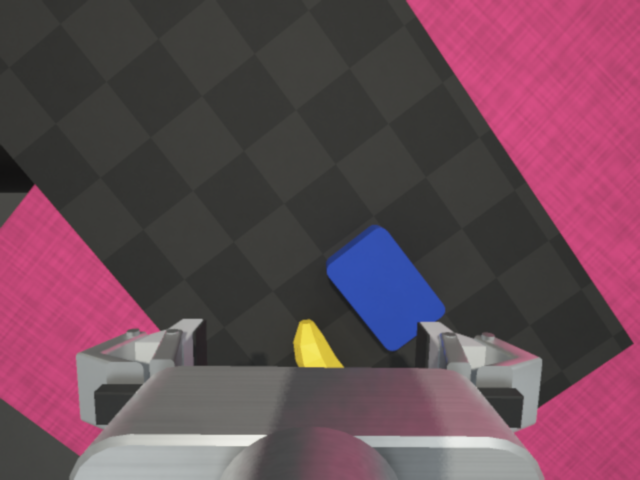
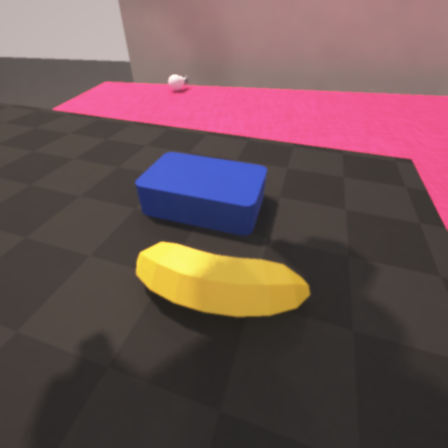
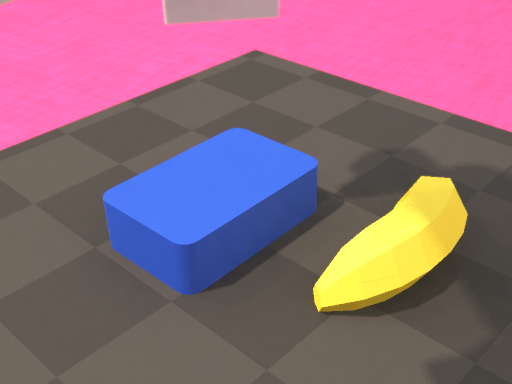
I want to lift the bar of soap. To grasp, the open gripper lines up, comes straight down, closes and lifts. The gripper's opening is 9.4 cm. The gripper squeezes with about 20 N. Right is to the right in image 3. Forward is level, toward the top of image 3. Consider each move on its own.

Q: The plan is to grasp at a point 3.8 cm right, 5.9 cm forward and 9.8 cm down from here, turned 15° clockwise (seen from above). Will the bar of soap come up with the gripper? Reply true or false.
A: false

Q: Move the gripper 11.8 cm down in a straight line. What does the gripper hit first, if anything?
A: The bar of soap

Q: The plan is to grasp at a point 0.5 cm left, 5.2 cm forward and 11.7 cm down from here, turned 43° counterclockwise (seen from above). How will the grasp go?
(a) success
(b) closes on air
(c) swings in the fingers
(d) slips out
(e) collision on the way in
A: a

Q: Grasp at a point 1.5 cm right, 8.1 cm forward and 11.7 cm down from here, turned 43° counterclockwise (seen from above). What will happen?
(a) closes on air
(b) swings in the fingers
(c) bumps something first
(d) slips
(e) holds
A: e

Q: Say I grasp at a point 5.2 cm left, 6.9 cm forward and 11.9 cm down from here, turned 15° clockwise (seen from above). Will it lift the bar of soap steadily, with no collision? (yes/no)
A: no

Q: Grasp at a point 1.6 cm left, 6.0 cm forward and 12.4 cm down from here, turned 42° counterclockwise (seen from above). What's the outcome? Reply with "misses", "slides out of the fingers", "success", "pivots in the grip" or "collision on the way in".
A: success

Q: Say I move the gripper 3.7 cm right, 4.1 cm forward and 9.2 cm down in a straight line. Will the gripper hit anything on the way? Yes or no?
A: No

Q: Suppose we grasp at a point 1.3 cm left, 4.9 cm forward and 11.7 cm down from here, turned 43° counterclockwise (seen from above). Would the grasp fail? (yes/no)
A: no

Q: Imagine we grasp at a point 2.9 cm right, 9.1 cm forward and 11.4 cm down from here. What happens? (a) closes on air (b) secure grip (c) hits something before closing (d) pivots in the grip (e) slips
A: e

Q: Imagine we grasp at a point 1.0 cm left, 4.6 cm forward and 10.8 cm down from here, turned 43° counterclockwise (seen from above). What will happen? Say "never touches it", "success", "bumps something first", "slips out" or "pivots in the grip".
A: success

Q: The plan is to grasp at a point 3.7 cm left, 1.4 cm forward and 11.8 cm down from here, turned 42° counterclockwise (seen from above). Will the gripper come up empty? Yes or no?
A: Yes

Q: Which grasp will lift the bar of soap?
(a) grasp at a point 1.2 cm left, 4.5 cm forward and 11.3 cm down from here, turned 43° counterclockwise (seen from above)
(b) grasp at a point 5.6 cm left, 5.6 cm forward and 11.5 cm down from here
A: (a)
